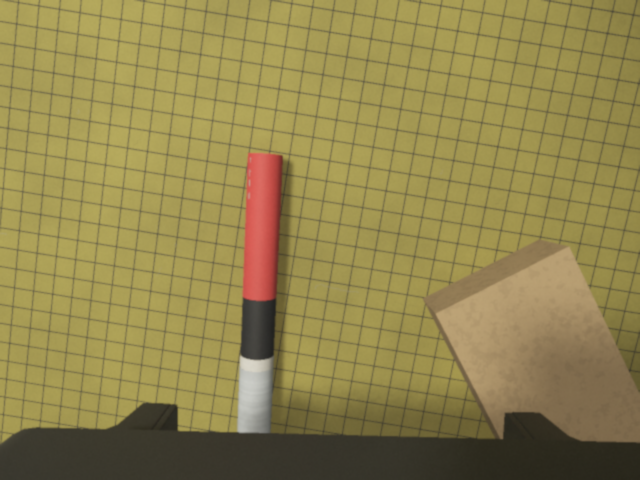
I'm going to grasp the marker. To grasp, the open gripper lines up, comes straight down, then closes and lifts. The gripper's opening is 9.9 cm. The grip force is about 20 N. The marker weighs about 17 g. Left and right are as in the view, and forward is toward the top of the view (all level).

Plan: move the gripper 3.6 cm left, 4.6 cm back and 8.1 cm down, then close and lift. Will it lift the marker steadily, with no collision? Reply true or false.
true

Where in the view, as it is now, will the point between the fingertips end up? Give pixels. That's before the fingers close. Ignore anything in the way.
[261, 430]

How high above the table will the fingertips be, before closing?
0.5 cm

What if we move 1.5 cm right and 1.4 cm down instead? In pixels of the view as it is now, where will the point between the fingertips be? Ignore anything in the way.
[383, 408]
